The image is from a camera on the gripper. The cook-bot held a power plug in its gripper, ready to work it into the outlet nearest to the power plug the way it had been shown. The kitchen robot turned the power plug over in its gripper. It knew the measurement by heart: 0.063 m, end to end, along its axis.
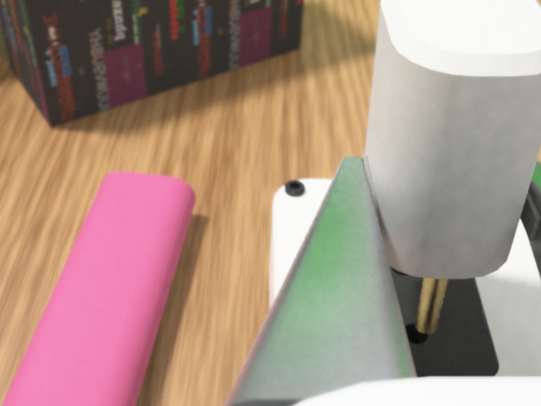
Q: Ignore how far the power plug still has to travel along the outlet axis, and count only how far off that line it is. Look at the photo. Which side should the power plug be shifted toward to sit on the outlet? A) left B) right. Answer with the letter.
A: A
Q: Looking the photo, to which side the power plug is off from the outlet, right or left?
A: Right
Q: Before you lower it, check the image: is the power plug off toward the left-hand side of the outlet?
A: No
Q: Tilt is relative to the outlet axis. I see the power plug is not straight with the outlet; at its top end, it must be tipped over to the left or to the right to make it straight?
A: It must be tipped to the right.
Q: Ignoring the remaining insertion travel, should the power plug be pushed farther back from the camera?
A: Yes.
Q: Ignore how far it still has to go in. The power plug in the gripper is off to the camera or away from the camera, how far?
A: To the camera, 5.0 mm.
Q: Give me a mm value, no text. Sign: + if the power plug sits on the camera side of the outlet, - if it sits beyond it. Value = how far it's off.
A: 5.0
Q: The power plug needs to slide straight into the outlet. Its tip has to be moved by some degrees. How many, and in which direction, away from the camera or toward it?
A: 2 degrees, away from the camera.
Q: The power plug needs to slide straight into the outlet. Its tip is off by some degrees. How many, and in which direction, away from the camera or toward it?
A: 2 degrees, toward the camera.
